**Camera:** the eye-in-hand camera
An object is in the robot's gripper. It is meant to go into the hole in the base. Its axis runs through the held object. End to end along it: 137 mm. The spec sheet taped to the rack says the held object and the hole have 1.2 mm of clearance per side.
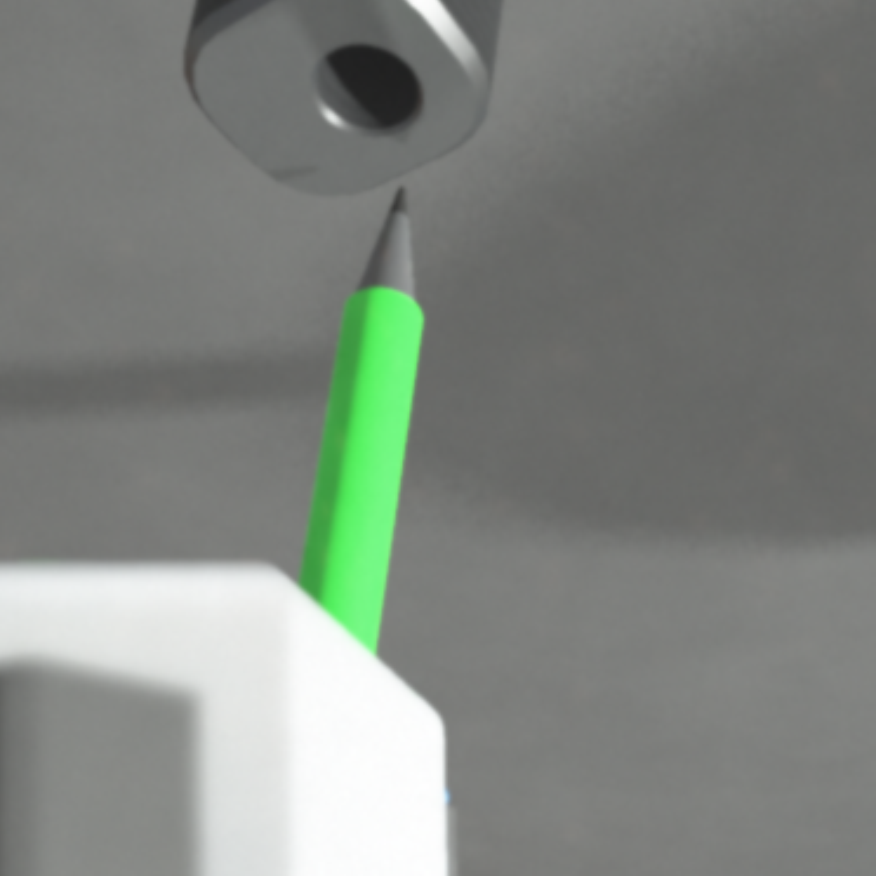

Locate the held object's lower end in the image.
(402, 189)
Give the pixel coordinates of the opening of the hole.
(367, 92)
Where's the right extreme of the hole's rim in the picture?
(418, 103)
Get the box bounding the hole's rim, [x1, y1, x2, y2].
[315, 48, 418, 133]
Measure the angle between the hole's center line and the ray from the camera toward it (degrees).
45
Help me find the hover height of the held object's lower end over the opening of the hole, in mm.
4.5
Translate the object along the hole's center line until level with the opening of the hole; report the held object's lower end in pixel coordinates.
(408, 151)
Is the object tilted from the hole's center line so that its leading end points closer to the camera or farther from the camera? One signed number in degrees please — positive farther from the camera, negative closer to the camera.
0
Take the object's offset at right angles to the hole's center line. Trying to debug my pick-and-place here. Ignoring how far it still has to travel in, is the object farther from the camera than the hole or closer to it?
Farther
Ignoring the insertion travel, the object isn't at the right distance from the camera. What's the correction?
Bring it closer to the camera.
